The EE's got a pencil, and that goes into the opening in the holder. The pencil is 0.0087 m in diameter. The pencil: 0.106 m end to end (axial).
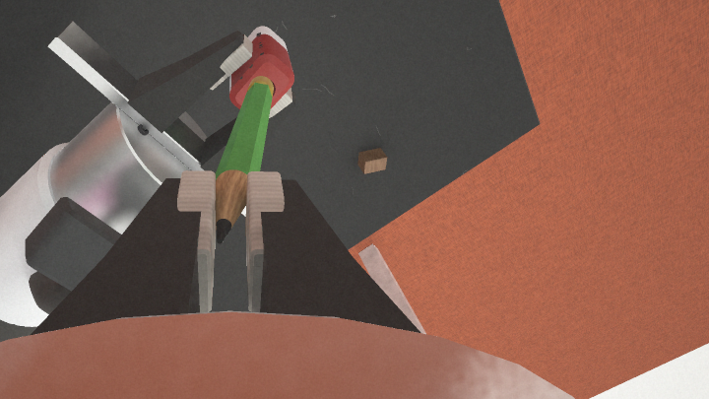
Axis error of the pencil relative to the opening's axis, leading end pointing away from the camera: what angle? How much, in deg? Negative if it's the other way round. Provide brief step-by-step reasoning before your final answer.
Leading end at [261, 87]
50 mm back along its center line: [249, 130]
If it were straight, that would be at [270, 160]
The difference has a component of 30.2 px toward the camera
At about 3.32 px/mm, that's 30.2 / 3.32 = 9.1 mm
Its tail end leans asin(9.1 / 50) = 10° that way, so its leading end points away from the camera
Final answer: 10

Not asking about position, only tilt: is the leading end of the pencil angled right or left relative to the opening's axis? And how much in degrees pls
Right, 5 degrees

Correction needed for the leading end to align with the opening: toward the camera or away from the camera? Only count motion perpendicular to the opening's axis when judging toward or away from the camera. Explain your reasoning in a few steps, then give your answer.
Leading end at [261, 87], opening at [263, 89]
Gap along the axis ≈ 9.2 mm
Pushed straight in, it lands at [260, 78]
Its miss has a component of 11.8 px toward the camera
Scale that way ≈ 2.56 px/mm
Offset = 11.8 / 2.56 = 4.6 mm
Final answer: Away

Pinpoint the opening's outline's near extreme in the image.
[261, 77]

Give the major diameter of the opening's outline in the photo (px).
25 px

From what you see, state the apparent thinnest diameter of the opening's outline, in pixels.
23 px

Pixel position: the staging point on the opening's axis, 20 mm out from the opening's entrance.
[266, 112]

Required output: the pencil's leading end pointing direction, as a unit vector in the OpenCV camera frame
[0.07, -0.45, 0.89]

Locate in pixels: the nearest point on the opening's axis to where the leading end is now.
[264, 99]
